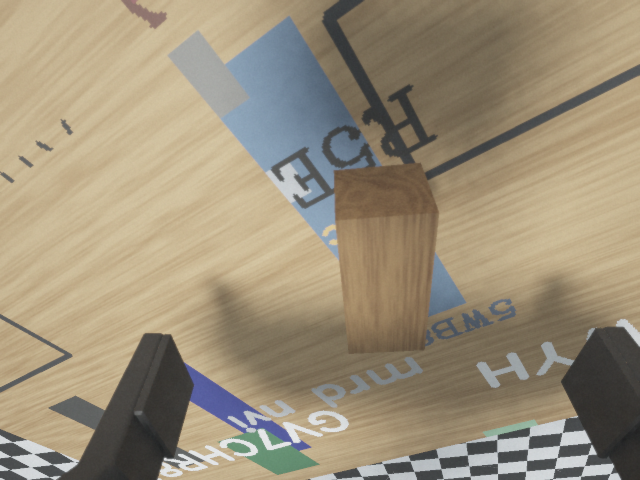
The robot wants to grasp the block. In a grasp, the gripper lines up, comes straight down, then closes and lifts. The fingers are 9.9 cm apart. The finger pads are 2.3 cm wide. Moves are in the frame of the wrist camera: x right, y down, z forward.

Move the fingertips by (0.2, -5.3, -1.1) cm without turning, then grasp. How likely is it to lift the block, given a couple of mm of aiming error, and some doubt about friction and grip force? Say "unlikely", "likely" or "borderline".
borderline
